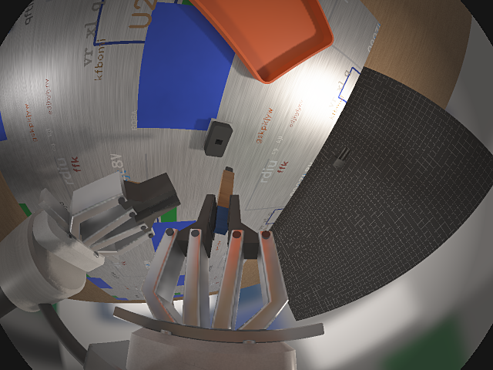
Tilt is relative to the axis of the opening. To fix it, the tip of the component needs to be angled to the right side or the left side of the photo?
It needs to be angled to the left side.
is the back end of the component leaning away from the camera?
no
